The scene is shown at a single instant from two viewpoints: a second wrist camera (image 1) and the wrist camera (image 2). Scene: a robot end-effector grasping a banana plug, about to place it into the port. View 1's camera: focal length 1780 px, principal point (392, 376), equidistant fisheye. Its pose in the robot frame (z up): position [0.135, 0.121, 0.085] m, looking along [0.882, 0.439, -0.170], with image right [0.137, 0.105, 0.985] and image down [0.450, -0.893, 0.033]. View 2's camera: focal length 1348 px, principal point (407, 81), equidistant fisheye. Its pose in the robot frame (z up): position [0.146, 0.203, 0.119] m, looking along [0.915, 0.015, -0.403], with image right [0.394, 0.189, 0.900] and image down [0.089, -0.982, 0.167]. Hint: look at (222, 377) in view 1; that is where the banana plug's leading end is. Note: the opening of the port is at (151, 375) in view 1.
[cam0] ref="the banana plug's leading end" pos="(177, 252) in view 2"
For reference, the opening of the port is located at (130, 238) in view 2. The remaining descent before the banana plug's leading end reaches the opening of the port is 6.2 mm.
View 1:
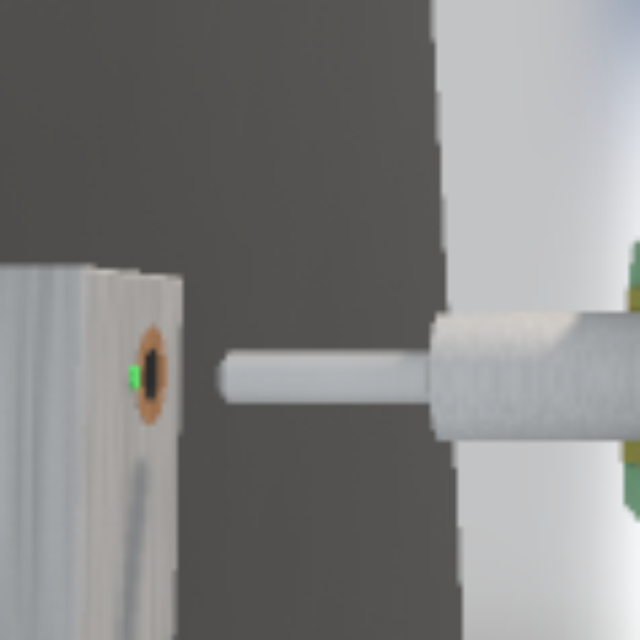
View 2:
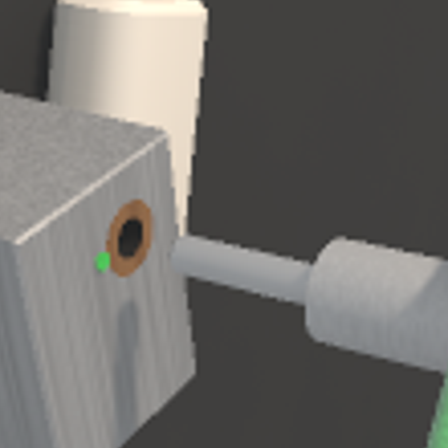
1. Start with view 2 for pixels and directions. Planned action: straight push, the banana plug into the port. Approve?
Yes. It's lined up and straight, so guide it straight in.
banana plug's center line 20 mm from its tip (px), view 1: (464, 377)
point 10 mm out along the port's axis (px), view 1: (267, 379)
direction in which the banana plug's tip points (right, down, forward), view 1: [-0.98, 0.00, 0.18]
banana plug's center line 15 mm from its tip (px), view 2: (304, 283)
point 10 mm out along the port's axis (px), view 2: (210, 260)
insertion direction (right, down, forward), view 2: [-0.90, -0.17, 0.40]
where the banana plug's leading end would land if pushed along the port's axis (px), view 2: (129, 238)
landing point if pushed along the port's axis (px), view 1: (150, 375)
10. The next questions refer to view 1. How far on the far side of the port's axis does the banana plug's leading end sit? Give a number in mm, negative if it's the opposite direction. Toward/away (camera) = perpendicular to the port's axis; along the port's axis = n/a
0
